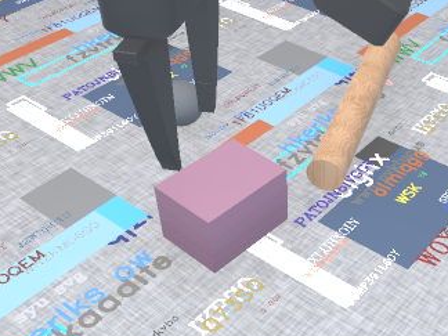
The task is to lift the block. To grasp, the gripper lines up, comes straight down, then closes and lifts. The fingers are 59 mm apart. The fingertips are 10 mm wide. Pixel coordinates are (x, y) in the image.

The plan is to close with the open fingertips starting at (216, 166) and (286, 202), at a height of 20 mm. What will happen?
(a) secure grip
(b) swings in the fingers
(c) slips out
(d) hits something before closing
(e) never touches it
a
